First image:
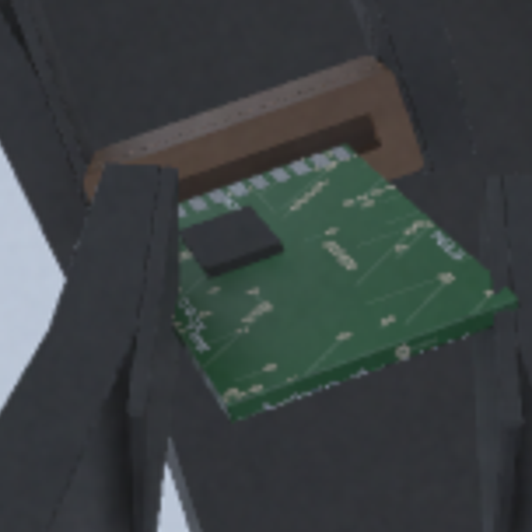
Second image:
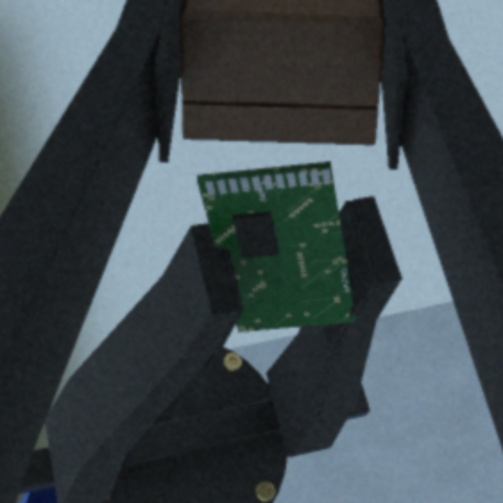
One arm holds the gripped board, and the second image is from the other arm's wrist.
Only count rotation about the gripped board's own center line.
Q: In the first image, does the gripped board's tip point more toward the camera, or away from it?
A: away
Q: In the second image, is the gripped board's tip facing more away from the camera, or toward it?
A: toward
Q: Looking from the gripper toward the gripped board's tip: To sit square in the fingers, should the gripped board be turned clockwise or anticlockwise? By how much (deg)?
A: clockwise, 17 deg
